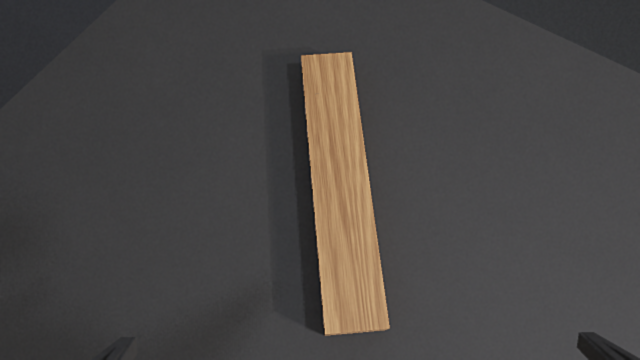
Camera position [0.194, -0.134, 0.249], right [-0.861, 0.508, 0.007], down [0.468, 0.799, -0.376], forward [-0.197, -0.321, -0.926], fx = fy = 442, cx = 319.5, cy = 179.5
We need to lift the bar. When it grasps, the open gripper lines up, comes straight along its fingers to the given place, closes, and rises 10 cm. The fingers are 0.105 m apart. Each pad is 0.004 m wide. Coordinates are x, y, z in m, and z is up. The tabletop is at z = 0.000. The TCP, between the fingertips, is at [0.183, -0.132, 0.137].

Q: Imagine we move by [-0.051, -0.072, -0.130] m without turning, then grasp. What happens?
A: It's held firmly, and lifts cleanly.
